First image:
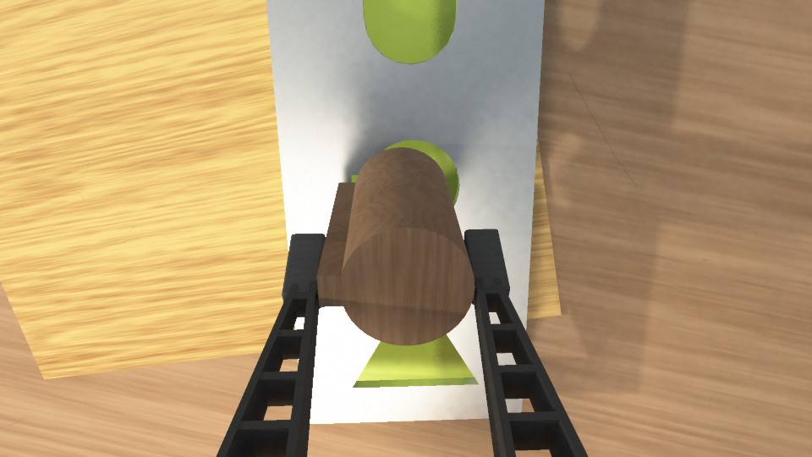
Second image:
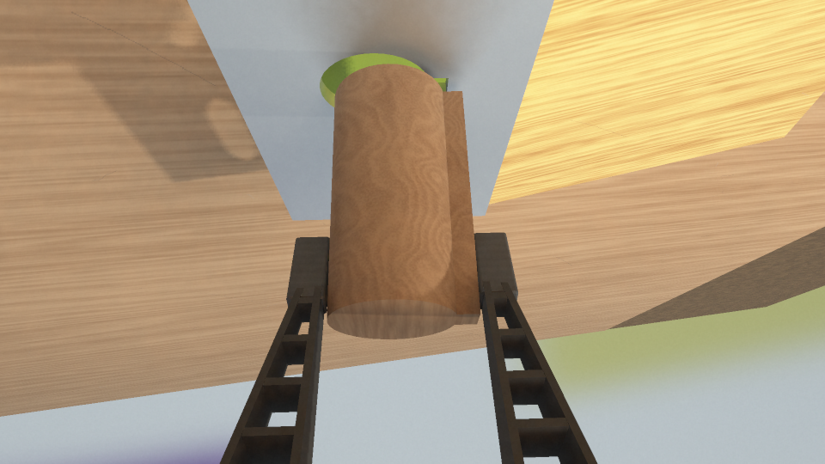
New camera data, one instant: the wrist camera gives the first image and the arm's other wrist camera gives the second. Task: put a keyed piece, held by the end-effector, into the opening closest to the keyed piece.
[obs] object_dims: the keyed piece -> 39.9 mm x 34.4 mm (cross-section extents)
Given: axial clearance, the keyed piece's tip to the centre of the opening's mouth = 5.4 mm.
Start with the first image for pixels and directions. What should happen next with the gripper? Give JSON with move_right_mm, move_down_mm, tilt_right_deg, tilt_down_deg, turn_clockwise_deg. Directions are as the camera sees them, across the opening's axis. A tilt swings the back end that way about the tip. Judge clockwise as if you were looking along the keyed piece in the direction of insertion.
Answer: {"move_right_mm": 4.5, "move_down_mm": -0.8, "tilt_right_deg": 0, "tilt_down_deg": -5, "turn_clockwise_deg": 0}
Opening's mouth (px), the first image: [412, 186]
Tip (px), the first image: [401, 192]
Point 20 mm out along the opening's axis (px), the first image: [415, 201]
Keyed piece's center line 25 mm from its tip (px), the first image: [402, 218]
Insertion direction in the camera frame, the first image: [-0.03, -0.32, 0.95]
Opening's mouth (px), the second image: [375, 88]
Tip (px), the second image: [389, 101]
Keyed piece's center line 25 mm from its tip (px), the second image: [390, 168]
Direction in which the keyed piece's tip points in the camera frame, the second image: [-0.03, -0.90, 0.43]
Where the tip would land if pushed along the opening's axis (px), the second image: [389, 87]
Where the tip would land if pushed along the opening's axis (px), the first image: [400, 188]
